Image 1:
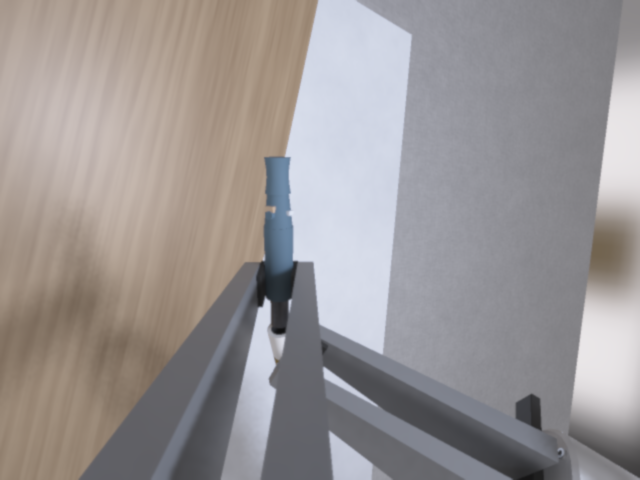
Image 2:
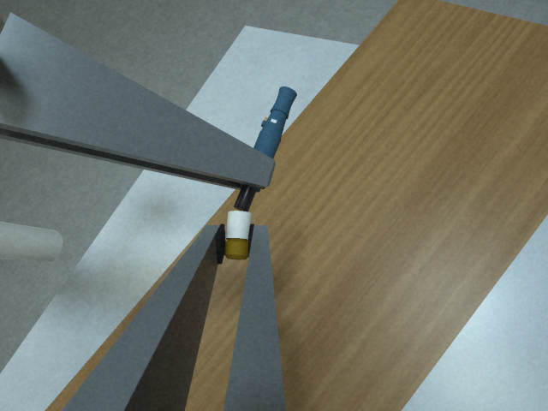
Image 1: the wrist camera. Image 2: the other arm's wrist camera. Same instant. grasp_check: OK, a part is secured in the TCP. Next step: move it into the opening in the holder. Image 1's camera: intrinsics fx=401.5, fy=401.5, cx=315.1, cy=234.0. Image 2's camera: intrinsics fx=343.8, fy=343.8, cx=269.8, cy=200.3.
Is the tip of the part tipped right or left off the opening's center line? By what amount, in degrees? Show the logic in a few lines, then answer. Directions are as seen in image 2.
Tip at (240, 209)
50 mm back along its center line: (273, 127)
If it were straight, that would be at (247, 123)
The difference has a component of 26.5 px right
At about 1.78 px/mm, that's 26.5 / 1.78 = 14.9 mm
Its rear end leans asin(14.9 / 50) = 17° that way, so its tip points left
Final answer: left, 17 degrees
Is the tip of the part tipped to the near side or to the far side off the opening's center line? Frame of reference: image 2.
far side
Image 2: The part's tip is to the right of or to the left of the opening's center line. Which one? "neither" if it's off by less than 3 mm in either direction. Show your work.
Tip at (240, 209), opening at (240, 213)
Gap along the axis ≈ 2.0 mm
Pushed straight in, it lands at (240, 213)
Its miss has a component of 0.2 px right
Scale that way ≈ 1.9 px/mm
Offset = 0.2 / 1.9 = 0.1 mm
Final answer: neither
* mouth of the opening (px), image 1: (281, 327)
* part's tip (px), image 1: (279, 324)
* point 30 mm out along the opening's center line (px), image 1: (268, 272)
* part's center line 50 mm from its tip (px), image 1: (278, 213)
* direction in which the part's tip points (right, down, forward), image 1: [-0.01, 0.97, 0.23]
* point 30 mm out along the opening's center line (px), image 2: (244, 159)
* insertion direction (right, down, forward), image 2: [-0.06, 0.97, -0.23]
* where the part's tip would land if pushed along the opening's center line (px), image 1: (280, 327)
